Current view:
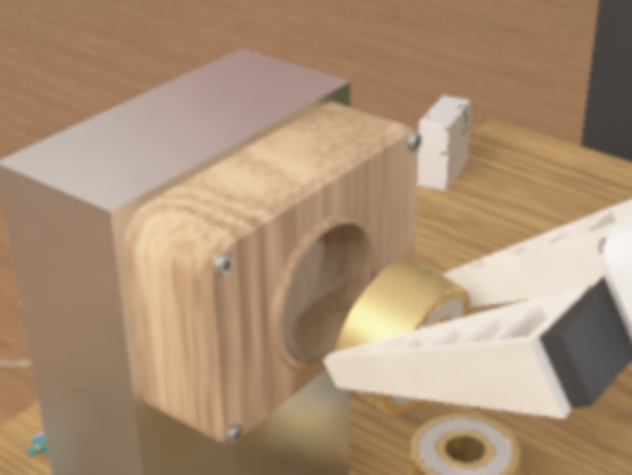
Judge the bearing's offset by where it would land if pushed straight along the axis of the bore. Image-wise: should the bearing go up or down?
Up
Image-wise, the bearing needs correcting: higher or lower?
Higher
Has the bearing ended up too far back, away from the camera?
Yes
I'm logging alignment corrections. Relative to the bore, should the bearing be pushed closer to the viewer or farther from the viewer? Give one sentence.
It should be pushed closer to the viewer.
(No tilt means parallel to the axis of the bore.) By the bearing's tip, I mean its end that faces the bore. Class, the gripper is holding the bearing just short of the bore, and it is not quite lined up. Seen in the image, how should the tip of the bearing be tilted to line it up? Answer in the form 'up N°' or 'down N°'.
down 8°
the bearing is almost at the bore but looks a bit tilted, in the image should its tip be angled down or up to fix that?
its tip should be angled down.
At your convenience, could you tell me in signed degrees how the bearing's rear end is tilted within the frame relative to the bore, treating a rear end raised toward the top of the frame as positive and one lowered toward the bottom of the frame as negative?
-8°
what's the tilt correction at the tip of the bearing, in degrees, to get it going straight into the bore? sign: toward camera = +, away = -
-6°
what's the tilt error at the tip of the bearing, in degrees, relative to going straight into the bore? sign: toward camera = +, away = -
+6°
